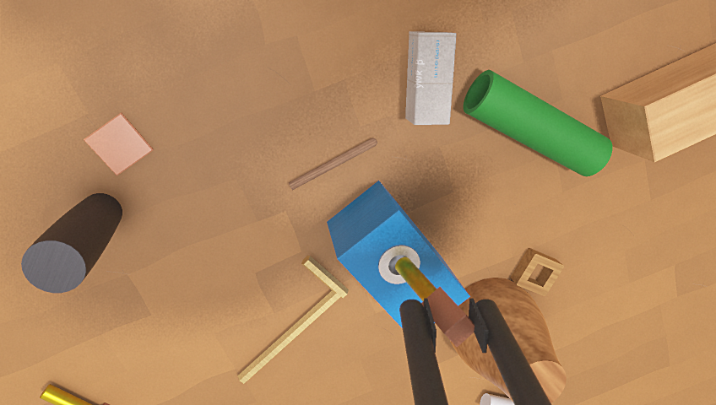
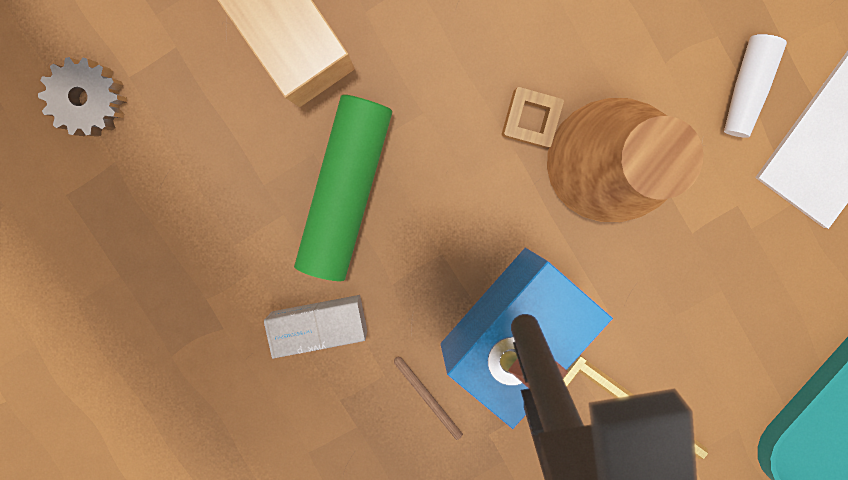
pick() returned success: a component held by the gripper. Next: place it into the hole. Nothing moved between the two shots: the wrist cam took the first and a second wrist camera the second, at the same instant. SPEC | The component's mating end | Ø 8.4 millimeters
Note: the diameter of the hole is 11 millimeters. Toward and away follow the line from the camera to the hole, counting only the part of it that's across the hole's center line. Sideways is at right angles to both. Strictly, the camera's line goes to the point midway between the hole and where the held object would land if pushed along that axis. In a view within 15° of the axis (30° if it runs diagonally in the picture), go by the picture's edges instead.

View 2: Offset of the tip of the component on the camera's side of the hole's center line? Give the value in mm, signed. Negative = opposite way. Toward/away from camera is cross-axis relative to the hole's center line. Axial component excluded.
+1.4

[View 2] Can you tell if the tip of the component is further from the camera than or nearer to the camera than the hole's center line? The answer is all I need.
Nearer

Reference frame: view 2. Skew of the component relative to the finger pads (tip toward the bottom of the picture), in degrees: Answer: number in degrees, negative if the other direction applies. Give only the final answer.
+22

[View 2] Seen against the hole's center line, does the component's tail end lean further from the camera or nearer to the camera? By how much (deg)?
10° nearer

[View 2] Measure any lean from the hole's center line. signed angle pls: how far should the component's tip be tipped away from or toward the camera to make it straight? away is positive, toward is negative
-10°

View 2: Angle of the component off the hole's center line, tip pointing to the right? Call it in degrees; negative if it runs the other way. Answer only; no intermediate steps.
-9

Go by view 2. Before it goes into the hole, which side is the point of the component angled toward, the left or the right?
It's angled toward the left.
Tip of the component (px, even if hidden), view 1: (402, 264)
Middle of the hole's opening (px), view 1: (399, 265)
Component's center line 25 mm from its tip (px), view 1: (427, 292)
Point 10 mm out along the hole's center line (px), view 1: (404, 274)
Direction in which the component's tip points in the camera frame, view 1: [-0.37, -0.41, 0.84]
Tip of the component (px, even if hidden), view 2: (509, 361)
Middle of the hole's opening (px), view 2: (512, 361)
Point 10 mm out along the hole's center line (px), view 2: (517, 369)
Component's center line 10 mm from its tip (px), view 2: (515, 363)
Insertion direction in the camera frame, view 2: [-0.04, -0.11, 0.99]
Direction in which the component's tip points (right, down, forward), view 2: [-0.08, 0.12, 0.99]
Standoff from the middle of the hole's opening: 1.9 mm
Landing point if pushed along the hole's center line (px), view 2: (508, 359)
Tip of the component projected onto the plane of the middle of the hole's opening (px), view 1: (401, 262)
